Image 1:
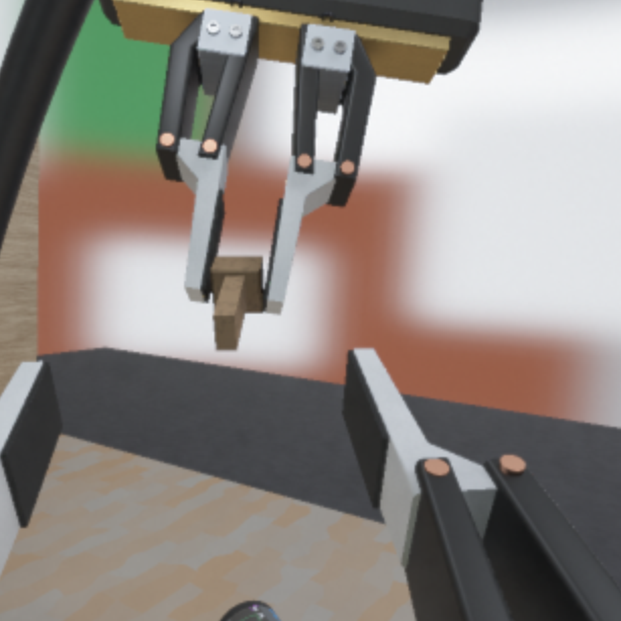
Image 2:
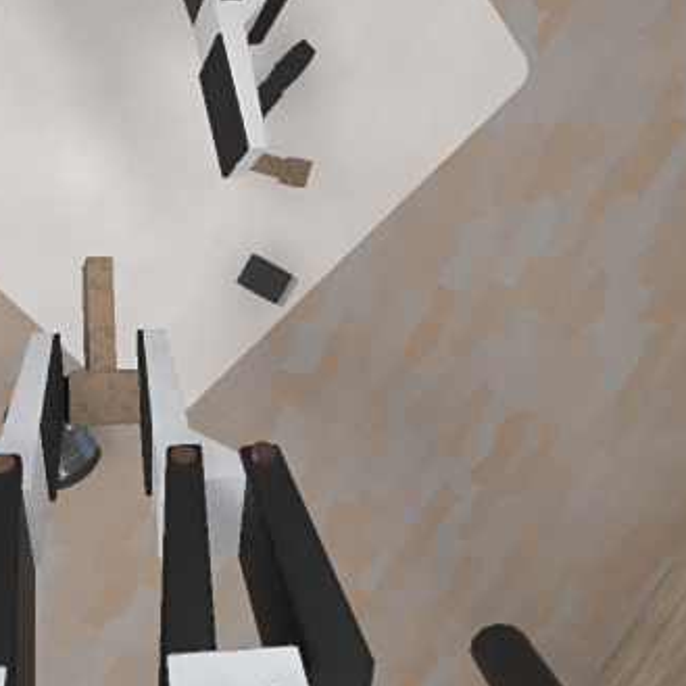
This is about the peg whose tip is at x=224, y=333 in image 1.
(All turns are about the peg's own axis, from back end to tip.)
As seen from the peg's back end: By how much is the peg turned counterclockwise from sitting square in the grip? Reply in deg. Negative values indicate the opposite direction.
-10
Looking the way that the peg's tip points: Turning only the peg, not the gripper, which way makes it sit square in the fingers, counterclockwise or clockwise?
counterclockwise
